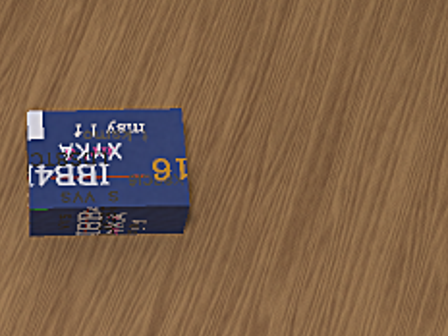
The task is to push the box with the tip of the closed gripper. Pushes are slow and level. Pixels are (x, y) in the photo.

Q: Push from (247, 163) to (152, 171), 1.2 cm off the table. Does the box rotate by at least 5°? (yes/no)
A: no
